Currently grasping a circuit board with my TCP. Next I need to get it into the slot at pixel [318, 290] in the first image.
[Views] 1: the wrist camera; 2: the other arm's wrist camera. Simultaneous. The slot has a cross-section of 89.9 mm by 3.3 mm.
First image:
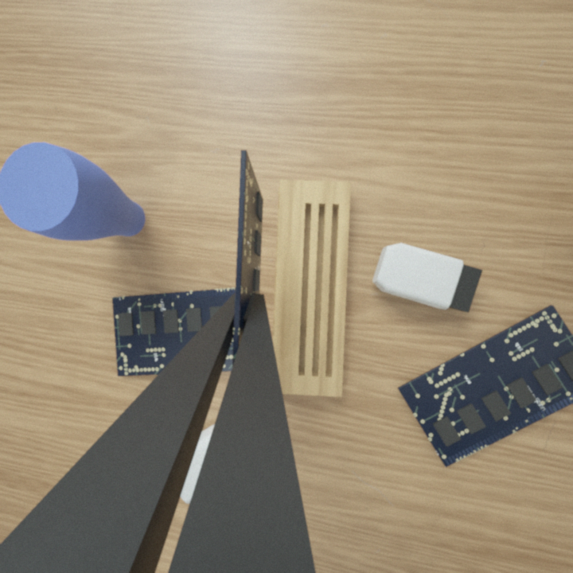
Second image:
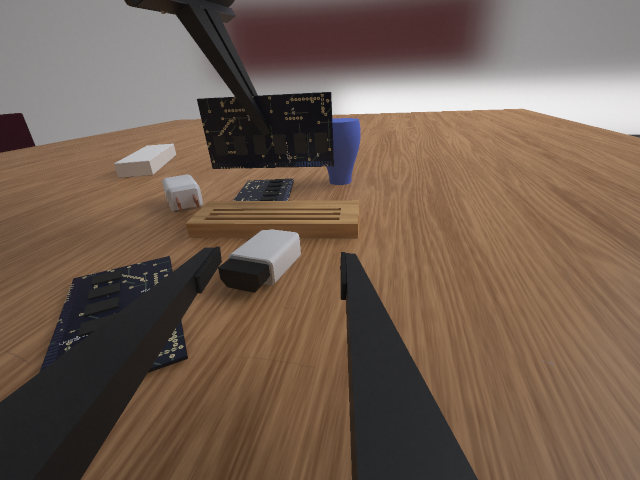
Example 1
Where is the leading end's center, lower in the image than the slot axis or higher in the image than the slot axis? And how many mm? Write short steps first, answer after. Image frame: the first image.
Leading end at (257, 298), slot at (318, 290)
Gap along the axis ≈ 22.7 mm
Pushed straight in, it lands at (263, 296)
Its miss has a component of 6.5 px toward the bottom of the picture
Scale that way ≈ 1.92 px/mm
Offset = 6.5 / 1.92 = 3.4 mm
=> 3.4 mm lower
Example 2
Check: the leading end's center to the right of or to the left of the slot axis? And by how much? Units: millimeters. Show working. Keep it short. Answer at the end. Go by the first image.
Leading end at (257, 298), slot at (318, 290)
Gap along the axis ≈ 22.7 mm
Pushed straight in, it lands at (263, 296)
Its miss has a component of 55.4 px to the left
Scale that way ≈ 1.92 px/mm
Offset = 55.4 / 1.92 = 28.9 mm
=> 28.9 mm left
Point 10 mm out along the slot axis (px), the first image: (320, 290)
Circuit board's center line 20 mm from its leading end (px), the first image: (251, 301)
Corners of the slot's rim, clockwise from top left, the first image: (318, 204), (325, 204), (318, 375), (311, 375)
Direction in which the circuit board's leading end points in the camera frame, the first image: [0.03, 0.00, 1.00]
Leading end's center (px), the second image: (272, 167)
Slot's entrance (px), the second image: (272, 214)
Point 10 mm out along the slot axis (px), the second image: (270, 200)
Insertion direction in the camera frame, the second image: [0.06, 0.87, 0.49]
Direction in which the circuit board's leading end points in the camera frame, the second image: [0.06, 0.86, 0.50]
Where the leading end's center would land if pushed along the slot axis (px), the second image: (276, 197)
